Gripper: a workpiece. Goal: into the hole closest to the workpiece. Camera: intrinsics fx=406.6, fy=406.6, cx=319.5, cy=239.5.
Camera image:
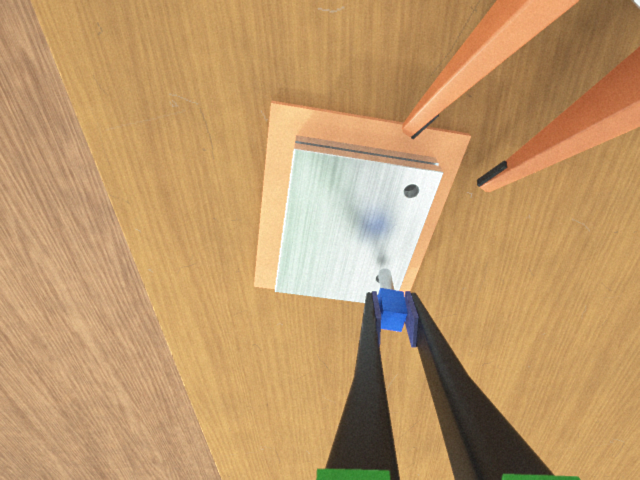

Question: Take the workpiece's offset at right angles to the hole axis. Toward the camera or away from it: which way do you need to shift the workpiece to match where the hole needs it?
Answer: Away
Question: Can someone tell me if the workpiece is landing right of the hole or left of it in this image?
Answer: It's landing right of it.
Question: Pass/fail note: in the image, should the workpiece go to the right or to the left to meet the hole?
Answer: To the left
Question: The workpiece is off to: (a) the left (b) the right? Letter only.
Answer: b
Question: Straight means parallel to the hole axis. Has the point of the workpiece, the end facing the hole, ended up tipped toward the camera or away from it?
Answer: Away from it
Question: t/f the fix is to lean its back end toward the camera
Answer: false
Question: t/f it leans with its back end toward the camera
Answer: true
